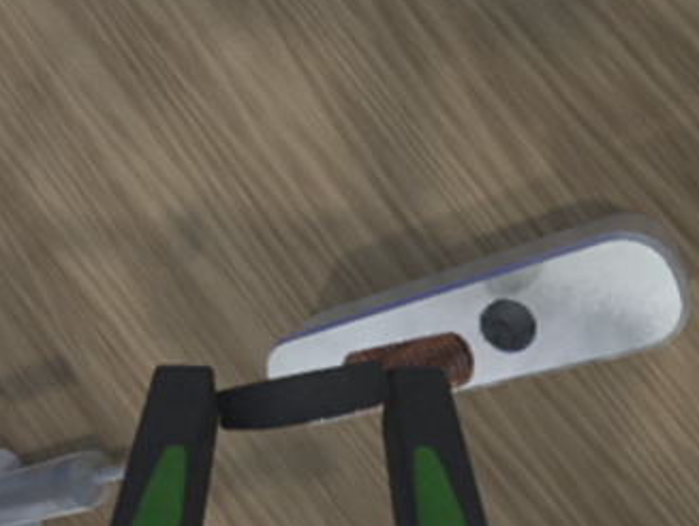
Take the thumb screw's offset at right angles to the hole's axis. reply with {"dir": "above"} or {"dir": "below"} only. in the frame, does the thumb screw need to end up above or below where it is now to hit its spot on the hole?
{"dir": "above"}
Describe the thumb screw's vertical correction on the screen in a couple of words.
Move it up
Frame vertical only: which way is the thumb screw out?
Toward the bottom
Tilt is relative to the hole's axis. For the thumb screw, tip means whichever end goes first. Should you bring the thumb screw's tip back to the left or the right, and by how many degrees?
The left, 34°
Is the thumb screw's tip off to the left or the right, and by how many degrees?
The right, 34°
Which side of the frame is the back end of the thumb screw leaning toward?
Left
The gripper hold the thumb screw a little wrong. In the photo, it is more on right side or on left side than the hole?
Left side
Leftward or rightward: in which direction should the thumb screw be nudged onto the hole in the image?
Rightward
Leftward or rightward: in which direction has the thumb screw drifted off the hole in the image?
Leftward
